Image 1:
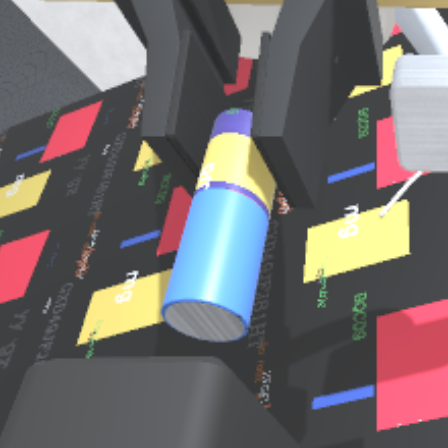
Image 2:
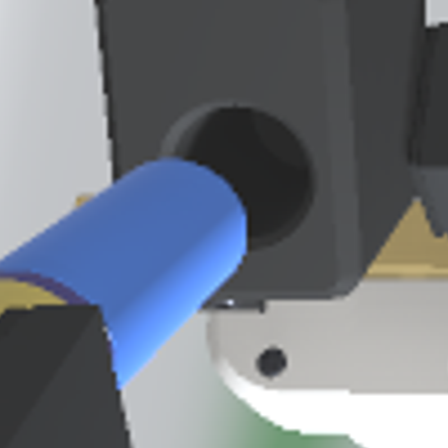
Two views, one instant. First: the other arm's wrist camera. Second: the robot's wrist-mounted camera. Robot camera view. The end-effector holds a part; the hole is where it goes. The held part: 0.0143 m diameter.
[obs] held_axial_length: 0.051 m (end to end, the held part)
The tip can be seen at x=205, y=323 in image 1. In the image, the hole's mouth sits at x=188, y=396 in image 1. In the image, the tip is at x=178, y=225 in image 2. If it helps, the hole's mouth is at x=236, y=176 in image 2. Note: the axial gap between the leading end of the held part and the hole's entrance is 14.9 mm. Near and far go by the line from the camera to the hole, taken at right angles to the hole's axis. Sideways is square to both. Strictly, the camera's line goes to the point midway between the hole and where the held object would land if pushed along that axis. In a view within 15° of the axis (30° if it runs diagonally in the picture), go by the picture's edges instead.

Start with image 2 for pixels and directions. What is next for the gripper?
It's lined up and straight, so slide it straight in.
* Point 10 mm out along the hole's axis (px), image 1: x=200, y=346
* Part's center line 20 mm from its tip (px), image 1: x=225, y=239
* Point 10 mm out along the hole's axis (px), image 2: x=199, y=208
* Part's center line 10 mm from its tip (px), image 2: x=129, y=267
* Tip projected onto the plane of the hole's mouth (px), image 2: x=236, y=176
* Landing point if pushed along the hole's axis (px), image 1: x=188, y=396
